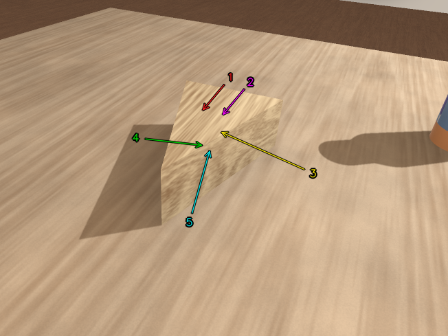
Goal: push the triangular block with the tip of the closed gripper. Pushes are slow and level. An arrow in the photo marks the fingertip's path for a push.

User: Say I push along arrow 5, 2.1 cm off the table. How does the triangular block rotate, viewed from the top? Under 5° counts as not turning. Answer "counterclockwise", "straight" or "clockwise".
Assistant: clockwise
